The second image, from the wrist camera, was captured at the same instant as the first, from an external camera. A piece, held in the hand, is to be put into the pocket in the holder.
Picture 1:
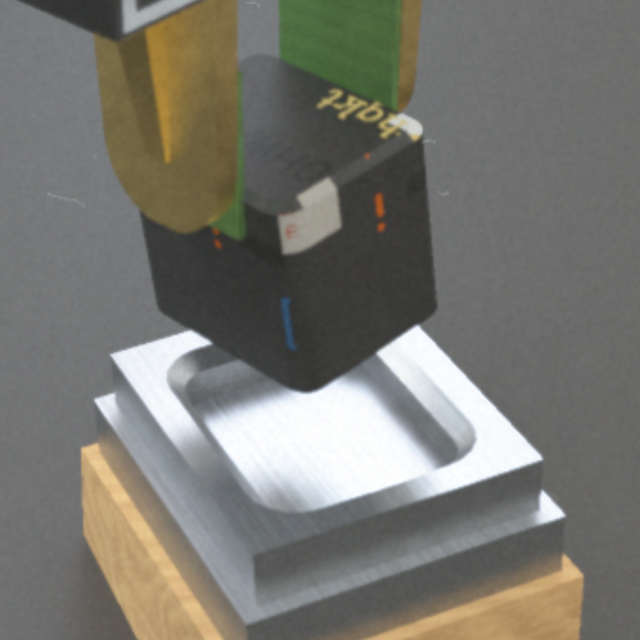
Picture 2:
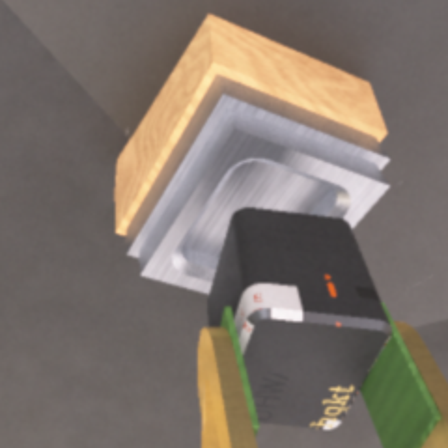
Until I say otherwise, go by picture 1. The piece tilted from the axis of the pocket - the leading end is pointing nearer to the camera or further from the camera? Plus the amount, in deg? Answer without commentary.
2° further

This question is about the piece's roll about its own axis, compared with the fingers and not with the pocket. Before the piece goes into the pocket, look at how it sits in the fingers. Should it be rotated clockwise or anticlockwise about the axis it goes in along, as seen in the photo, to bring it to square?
It should be rotated anticlockwise.

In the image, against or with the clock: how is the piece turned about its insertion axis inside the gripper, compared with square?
with the clock

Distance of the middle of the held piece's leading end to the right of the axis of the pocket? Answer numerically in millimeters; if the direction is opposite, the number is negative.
-2.1

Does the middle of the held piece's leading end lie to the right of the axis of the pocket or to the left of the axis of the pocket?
Left

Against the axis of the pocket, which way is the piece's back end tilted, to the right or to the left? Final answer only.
Left

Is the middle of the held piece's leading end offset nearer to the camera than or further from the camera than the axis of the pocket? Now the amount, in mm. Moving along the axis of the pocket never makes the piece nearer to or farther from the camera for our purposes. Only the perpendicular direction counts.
1.8 mm further

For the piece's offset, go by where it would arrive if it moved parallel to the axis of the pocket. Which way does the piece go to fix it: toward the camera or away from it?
Toward the camera, 1.8 mm.

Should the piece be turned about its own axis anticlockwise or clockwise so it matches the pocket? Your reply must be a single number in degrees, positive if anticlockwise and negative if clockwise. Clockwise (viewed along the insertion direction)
-17
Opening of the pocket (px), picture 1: x=317, y=404
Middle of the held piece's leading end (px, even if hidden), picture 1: x=295, y=311
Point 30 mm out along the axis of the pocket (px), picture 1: x=311, y=176
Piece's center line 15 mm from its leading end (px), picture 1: x=280, y=199
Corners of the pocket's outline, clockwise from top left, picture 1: x=172, y=366, x=351, y=312, x=472, y=445, x=278, y=508
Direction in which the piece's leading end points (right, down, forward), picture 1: [0.15, 0.78, 0.61]
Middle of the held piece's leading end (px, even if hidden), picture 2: x=274, y=264
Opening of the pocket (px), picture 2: x=259, y=232
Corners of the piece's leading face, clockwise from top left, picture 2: x=238, y=206, x=346, y=219, x=305, y=315, x=209, y=304
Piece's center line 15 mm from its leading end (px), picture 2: x=288, y=329
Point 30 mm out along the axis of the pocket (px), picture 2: x=297, y=359
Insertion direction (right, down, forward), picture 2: [-0.05, -0.61, 0.79]
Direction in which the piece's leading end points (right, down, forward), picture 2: [0.03, -0.58, 0.81]
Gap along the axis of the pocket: 11.6 mm
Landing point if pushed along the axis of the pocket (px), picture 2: x=260, y=222
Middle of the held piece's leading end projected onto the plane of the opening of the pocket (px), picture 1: x=298, y=395

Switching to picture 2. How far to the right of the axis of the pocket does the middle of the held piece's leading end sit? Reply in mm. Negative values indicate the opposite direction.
0.9

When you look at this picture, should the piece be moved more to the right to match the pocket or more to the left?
left
